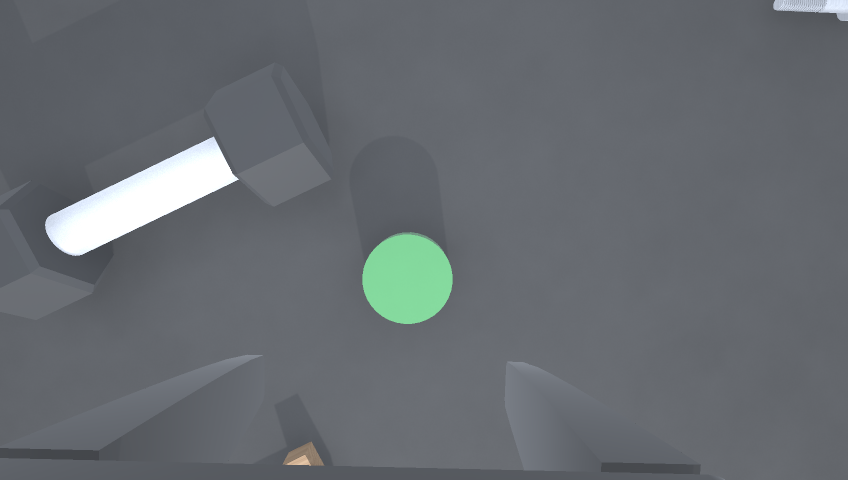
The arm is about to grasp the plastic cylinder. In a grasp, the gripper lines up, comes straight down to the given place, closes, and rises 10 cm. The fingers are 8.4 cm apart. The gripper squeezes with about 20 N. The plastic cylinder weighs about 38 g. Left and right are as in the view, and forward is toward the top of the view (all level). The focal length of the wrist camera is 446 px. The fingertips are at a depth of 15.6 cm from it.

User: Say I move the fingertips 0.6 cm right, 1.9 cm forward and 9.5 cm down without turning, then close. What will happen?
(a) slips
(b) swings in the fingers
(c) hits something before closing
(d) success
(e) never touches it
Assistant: d

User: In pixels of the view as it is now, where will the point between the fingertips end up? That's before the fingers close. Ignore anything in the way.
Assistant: [408, 281]

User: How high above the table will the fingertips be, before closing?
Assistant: 1.4 cm

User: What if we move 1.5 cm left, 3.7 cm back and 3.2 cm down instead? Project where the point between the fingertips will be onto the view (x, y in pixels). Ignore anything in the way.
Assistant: [355, 433]

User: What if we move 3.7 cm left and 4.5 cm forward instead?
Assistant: [275, 251]

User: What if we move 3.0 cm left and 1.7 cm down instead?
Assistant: [310, 362]

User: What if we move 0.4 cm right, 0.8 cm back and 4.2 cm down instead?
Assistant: [402, 361]

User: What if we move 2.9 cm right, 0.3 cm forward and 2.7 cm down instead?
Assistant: [460, 348]

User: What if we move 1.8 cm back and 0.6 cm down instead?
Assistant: [386, 421]

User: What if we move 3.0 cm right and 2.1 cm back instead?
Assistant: [472, 436]

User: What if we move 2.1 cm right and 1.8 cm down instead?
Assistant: [444, 361]
